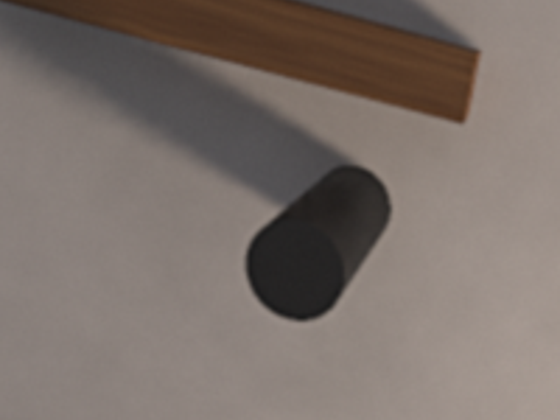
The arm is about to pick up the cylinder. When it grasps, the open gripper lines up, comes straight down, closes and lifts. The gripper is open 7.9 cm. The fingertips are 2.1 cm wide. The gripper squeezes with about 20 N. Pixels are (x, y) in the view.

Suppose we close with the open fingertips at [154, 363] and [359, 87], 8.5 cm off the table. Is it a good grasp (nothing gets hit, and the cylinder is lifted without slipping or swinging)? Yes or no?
No
